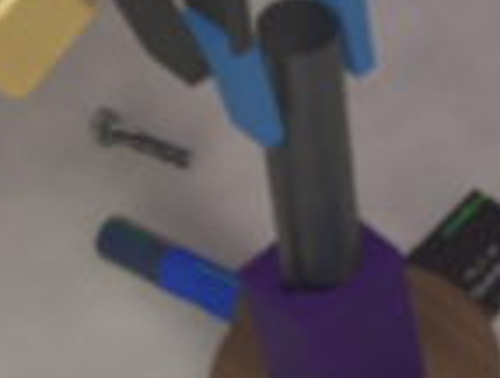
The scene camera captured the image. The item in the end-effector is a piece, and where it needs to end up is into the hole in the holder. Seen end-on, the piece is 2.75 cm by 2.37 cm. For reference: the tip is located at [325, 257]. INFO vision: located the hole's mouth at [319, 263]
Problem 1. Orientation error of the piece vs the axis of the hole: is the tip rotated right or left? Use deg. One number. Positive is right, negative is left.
-5

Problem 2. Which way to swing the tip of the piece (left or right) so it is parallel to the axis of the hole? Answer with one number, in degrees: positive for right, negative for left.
5

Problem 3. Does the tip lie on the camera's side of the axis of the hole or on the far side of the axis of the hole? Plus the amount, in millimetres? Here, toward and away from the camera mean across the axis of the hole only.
1.4 mm to the camera's side

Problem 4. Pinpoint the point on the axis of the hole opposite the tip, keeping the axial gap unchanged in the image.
[317, 255]

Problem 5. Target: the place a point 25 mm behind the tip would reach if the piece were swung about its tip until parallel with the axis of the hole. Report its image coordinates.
[312, 204]
